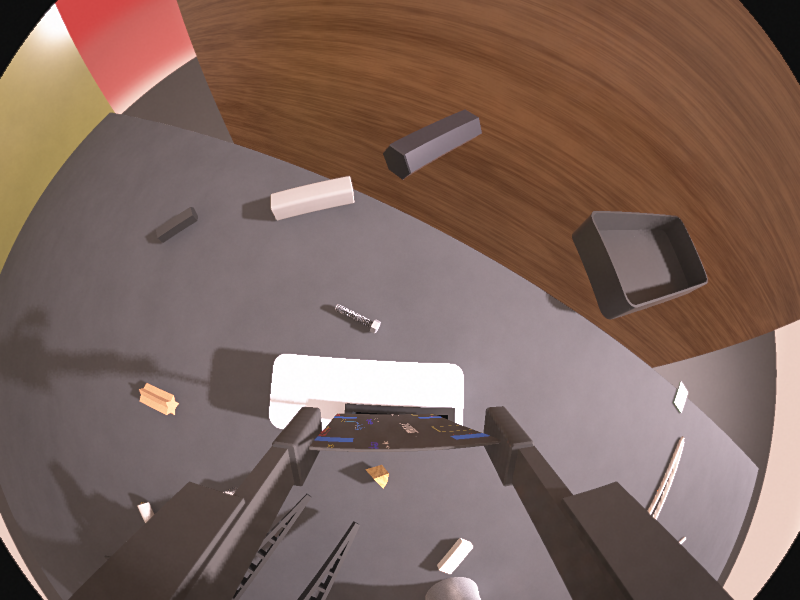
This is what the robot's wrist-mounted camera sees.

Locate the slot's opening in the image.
(400, 416)
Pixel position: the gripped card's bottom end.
(385, 415)
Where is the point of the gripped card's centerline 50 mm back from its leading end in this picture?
(395, 429)
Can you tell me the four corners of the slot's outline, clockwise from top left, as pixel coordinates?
(352, 411), (447, 415), (447, 420), (352, 416)
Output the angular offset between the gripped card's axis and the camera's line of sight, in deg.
8 degrees
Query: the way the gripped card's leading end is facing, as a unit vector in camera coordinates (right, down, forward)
[-0.12, 0.26, 0.96]
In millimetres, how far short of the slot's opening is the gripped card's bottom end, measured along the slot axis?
Unclear when looking along the axis: probably 0 to 16 mm. A look from the side would settle it.
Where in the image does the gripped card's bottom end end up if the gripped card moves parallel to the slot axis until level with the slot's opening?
(385, 414)
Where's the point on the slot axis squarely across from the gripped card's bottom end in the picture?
(401, 417)
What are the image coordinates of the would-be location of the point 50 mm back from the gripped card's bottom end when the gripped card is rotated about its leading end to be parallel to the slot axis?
(387, 421)
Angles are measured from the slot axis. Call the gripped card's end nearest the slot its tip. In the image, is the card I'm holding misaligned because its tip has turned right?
No
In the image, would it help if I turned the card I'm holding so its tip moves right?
Yes
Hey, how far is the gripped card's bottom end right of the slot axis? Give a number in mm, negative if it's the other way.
-8.7
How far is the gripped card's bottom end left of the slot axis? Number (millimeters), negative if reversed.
8.7
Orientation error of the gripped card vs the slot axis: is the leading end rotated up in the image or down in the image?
up
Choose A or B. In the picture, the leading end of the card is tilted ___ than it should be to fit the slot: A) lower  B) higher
B
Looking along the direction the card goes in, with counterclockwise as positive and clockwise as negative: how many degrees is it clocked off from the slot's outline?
2°
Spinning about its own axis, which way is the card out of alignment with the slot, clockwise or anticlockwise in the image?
It's out anticlockwise.
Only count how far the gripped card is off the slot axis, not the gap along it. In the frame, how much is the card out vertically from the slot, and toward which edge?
1.4 mm, toward the top edge
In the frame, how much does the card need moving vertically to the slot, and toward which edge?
1.4 mm, toward the bottom edge
